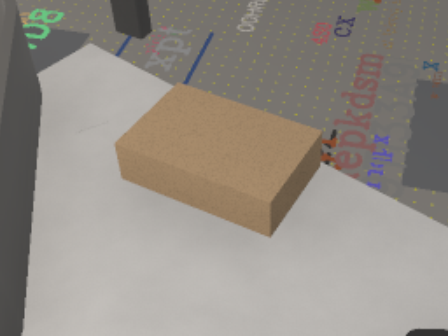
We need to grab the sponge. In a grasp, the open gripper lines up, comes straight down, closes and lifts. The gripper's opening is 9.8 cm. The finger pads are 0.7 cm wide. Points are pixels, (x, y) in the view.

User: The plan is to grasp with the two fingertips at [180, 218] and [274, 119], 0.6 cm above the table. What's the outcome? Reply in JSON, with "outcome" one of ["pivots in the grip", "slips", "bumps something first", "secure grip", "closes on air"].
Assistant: {"outcome": "secure grip"}
